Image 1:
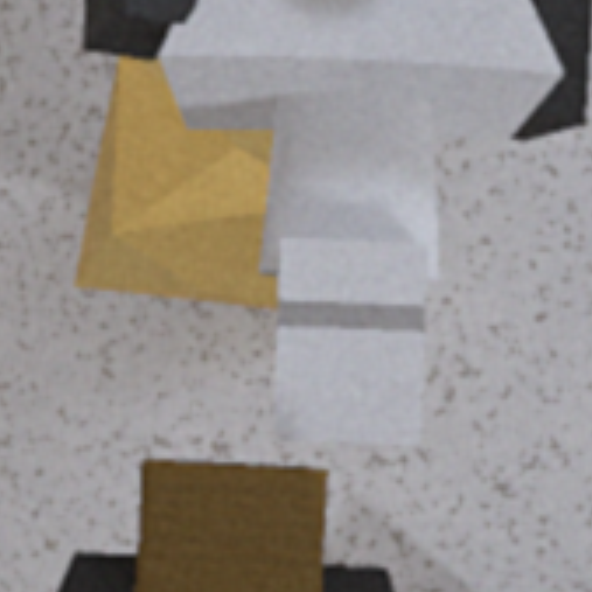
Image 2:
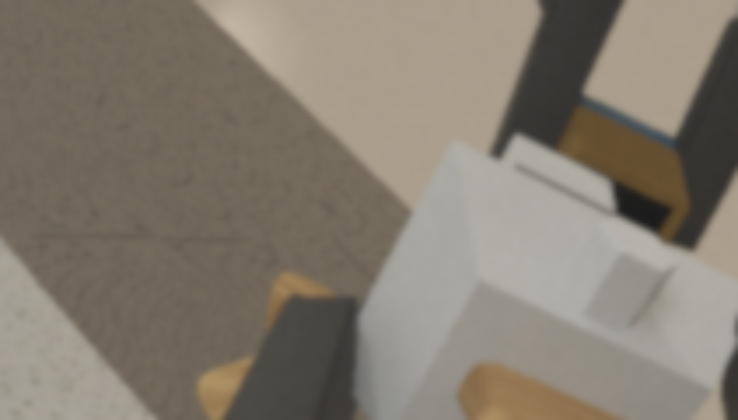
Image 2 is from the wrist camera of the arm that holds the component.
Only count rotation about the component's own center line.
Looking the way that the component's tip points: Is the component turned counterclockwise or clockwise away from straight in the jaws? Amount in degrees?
28° clockwise
